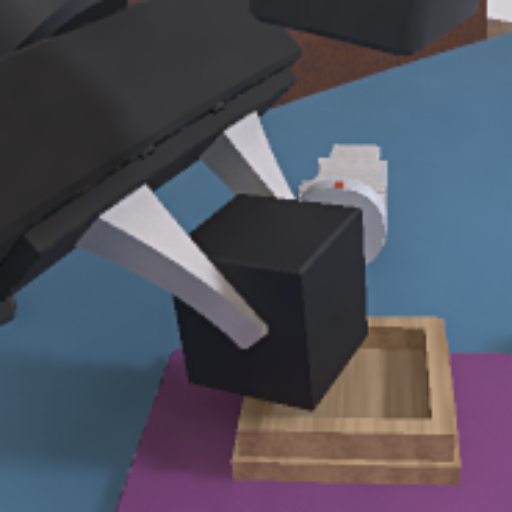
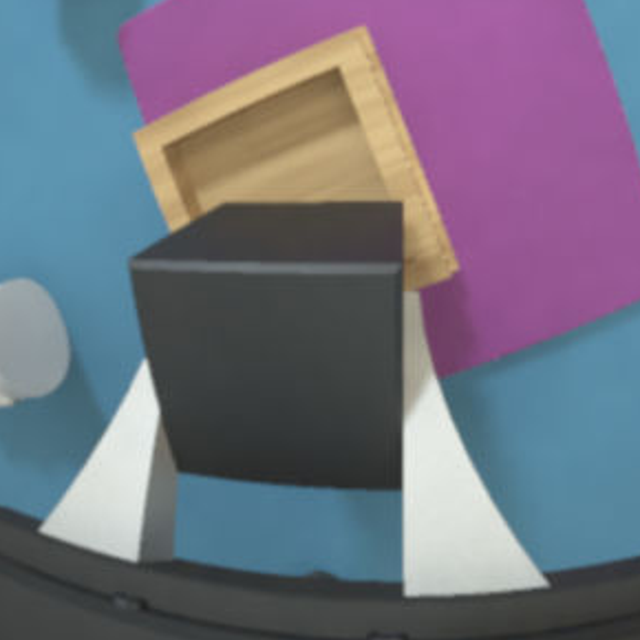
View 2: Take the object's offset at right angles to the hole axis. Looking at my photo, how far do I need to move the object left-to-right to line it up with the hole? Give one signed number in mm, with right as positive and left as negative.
-7.3 mm
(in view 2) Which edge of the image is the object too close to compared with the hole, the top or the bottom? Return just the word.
bottom
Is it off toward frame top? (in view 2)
No
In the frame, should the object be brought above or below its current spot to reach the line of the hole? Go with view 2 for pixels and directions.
Above
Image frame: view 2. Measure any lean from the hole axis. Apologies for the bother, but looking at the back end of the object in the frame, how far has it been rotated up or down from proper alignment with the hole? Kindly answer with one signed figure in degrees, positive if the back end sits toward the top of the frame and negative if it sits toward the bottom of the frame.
-2°
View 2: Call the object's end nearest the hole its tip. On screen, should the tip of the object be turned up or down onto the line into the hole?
down
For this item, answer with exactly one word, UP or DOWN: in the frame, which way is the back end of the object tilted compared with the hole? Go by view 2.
DOWN
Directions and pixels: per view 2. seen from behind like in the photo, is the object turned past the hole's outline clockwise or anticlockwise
clockwise
